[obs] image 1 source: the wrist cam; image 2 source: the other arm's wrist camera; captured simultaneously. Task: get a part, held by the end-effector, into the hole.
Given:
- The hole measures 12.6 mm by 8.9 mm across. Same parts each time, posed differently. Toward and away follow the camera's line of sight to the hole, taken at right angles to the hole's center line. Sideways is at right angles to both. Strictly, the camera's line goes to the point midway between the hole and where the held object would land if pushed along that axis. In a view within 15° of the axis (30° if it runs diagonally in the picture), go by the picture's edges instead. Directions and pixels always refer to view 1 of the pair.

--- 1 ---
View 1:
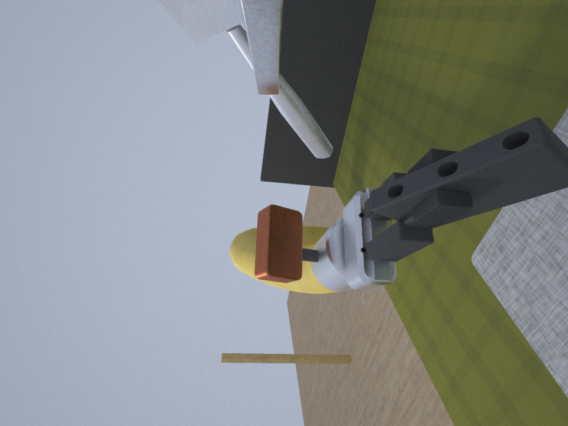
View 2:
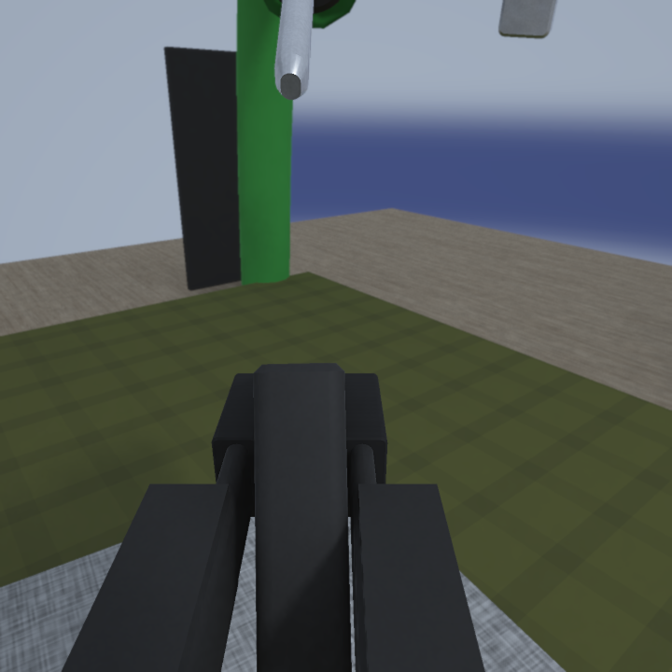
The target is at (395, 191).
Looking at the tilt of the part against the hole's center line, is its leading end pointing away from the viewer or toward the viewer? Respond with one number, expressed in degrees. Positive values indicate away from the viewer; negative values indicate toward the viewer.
22

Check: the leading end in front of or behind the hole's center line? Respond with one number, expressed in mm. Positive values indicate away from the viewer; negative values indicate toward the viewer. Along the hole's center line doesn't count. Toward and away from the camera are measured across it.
0.8

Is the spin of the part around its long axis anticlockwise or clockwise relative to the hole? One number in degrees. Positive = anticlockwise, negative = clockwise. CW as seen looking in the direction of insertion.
0

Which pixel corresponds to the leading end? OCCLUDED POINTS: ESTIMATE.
(325, 154)

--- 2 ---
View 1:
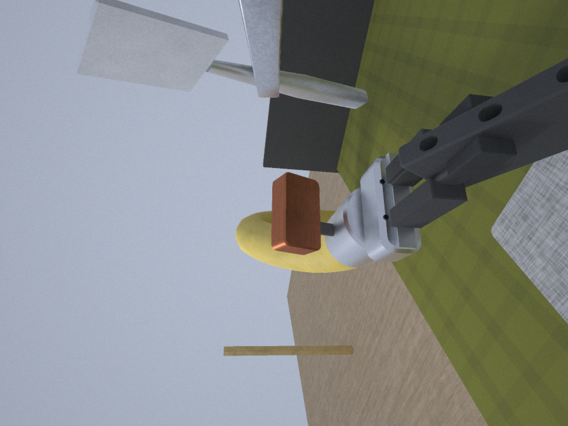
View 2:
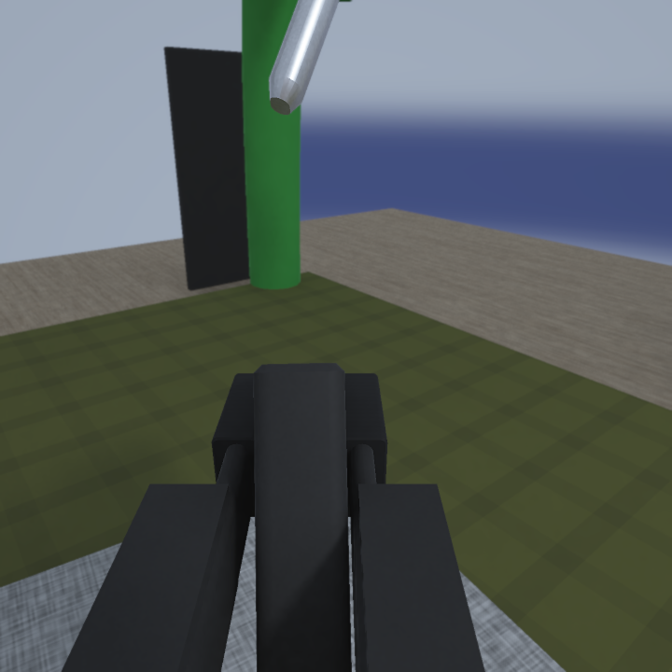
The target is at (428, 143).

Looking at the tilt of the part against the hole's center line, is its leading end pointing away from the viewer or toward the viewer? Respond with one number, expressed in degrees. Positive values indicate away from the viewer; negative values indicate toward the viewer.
17

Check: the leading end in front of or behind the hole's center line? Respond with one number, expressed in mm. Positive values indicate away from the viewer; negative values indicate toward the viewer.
4.6

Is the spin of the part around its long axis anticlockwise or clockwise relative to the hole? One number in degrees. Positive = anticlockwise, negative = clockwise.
0

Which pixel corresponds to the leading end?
(362, 100)

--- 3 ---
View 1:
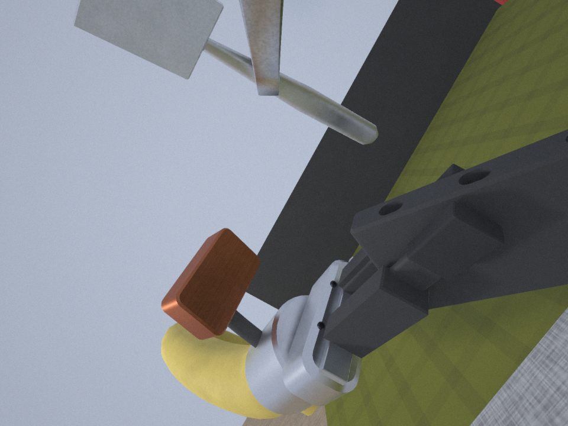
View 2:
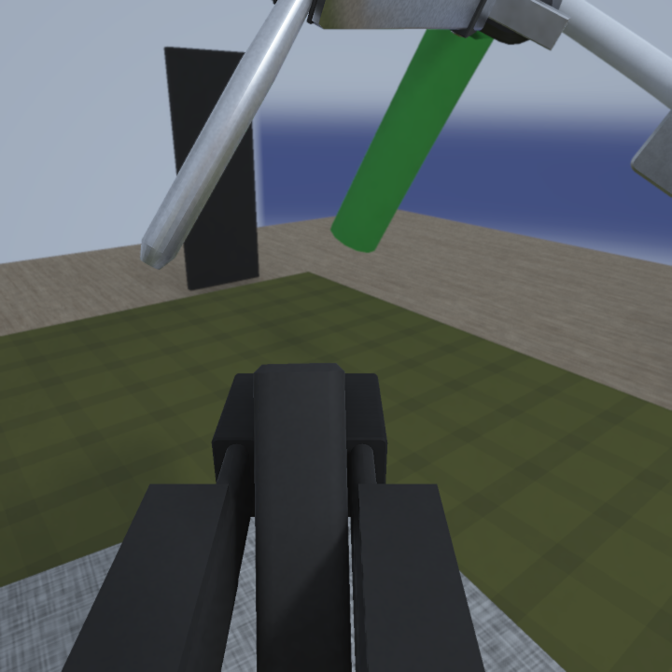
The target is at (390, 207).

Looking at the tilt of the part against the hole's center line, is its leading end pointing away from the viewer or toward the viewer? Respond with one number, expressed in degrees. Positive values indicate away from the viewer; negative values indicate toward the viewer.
27

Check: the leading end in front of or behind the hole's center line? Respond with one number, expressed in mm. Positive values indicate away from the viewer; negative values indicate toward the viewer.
31.7

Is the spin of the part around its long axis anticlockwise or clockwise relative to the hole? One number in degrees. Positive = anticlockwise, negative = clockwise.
16

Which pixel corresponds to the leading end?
(373, 137)

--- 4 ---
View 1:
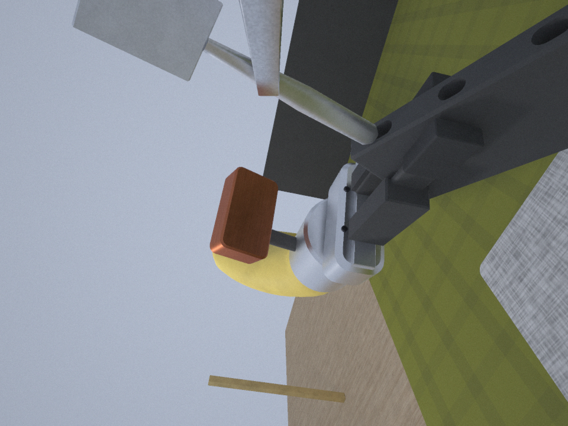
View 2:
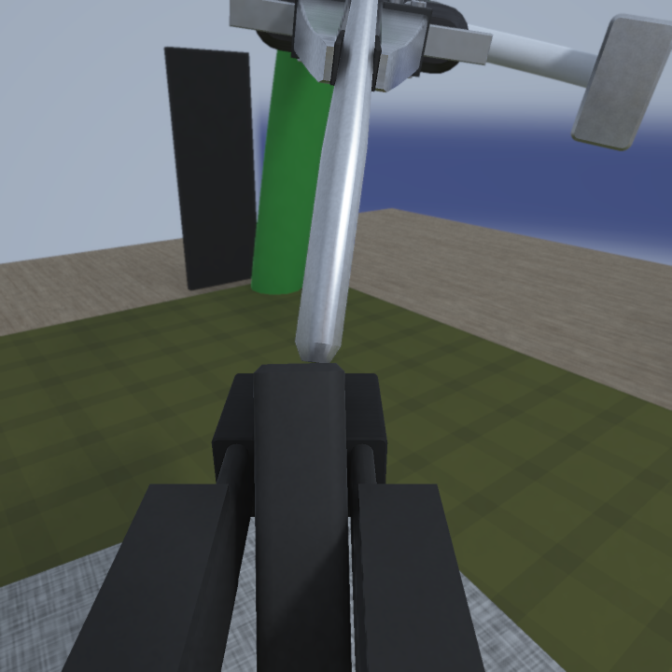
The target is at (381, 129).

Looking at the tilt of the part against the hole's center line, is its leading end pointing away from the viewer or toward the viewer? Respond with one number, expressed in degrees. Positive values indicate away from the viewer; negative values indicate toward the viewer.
7

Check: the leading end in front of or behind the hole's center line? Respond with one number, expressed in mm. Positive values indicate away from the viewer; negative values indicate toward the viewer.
0.7

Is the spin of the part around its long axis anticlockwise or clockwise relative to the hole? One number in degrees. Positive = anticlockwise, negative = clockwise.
32

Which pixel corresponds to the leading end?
(373, 137)

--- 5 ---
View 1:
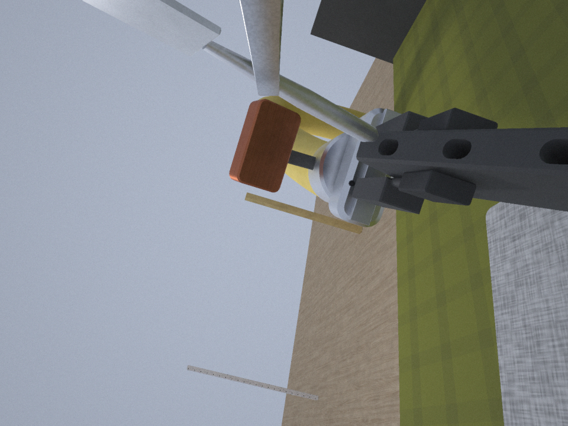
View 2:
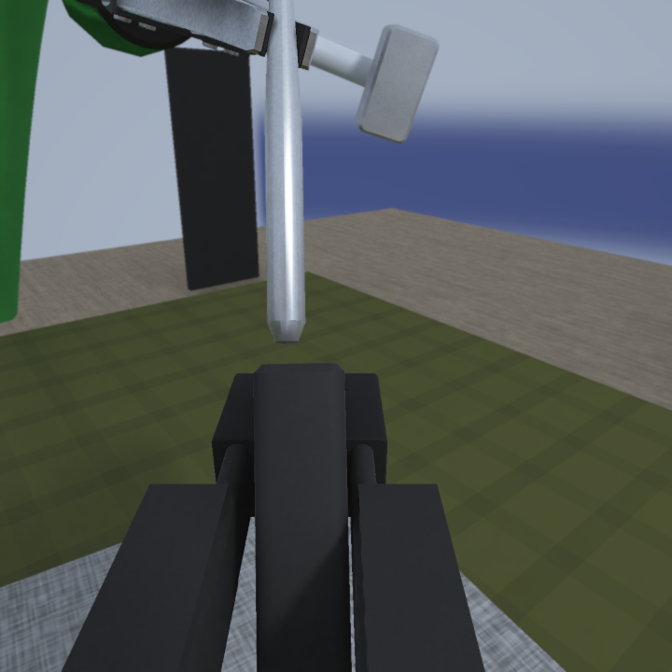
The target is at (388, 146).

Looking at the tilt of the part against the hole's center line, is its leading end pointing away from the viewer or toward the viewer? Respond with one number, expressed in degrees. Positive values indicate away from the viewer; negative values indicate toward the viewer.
0

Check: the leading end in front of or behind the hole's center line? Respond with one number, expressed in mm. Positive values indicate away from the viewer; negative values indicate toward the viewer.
8.0

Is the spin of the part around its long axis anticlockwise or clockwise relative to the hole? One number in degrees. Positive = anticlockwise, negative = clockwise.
3

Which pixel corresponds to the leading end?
(373, 137)
